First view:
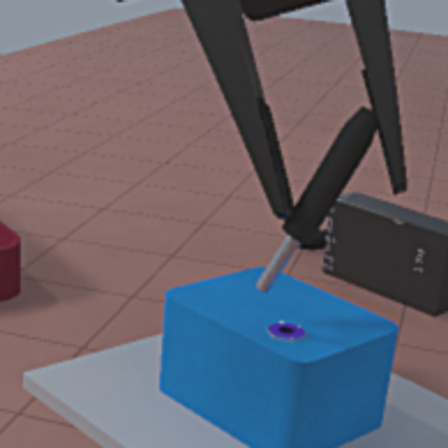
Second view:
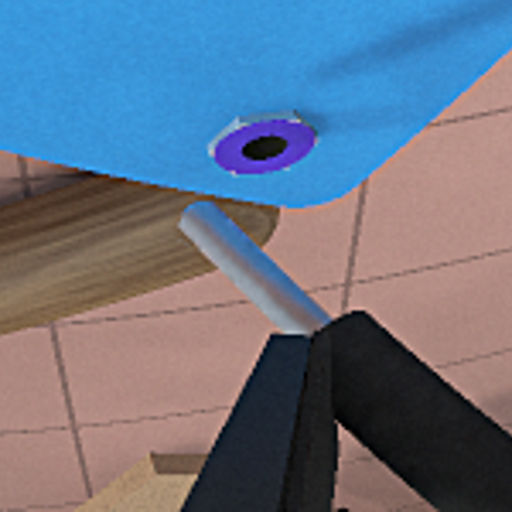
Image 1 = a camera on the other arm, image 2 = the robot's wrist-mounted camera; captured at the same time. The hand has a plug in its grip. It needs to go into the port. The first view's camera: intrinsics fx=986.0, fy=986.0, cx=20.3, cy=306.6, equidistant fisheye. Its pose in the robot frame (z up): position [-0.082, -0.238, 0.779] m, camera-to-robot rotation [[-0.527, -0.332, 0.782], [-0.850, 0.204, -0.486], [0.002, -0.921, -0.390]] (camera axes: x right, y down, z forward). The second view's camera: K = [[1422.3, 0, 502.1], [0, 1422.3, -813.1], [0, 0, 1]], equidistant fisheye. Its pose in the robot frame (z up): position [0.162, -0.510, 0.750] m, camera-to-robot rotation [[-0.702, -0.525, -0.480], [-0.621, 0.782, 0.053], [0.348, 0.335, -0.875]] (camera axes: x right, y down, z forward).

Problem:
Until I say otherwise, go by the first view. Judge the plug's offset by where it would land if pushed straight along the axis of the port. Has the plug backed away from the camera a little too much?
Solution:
Yes
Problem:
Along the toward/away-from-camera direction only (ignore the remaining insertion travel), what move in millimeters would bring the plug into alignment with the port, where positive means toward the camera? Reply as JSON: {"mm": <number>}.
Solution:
{"mm": 5.4}
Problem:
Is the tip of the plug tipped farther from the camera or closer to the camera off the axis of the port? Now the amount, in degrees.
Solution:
0°
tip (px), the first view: (261, 290)
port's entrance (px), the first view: (286, 330)
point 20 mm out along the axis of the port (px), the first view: (294, 259)
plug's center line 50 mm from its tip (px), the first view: (359, 131)
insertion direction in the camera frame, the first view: [0.00, 0.92, 0.39]
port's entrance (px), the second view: (264, 147)
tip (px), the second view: (193, 211)
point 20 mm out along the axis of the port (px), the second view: (322, 322)
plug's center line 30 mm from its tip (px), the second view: (432, 437)
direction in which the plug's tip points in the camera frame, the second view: [-0.72, -0.25, 0.65]
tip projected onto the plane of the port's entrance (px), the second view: (174, 137)
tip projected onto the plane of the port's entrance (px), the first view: (258, 319)
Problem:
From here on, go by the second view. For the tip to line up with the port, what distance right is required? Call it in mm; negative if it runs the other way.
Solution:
8.0
